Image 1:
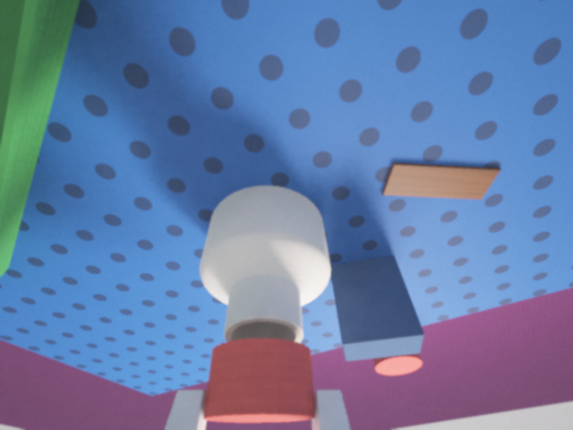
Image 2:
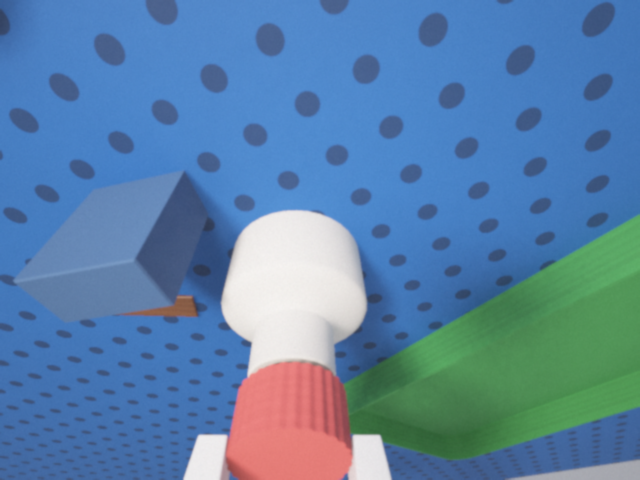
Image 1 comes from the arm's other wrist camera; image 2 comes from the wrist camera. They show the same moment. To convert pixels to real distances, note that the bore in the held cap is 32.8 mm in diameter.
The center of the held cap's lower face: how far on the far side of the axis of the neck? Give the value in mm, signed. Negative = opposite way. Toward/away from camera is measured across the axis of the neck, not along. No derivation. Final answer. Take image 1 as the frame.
-0.9
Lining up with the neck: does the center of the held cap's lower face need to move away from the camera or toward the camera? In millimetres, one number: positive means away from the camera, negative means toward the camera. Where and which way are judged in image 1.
0.9
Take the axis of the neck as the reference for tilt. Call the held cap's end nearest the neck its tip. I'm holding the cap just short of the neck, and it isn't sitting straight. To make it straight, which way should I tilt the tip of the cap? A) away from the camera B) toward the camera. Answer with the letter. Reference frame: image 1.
A
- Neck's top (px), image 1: (263, 337)
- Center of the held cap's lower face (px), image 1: (262, 351)
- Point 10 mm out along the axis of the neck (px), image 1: (262, 363)
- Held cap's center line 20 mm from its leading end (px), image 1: (259, 414)
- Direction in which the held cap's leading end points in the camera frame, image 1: [-0.01, -0.79, 0.61]
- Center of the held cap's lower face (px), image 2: (292, 397)
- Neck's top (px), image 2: (292, 379)
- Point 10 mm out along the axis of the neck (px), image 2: (291, 408)
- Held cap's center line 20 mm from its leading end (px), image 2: (290, 458)
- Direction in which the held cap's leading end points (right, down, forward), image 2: [-0.03, -0.52, 0.85]
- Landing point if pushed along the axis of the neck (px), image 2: (293, 380)
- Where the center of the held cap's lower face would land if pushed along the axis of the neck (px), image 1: (262, 336)
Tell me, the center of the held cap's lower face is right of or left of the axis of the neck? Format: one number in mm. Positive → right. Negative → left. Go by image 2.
0.4
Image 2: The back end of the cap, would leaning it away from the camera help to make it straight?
Yes
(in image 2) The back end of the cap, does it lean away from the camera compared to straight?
No
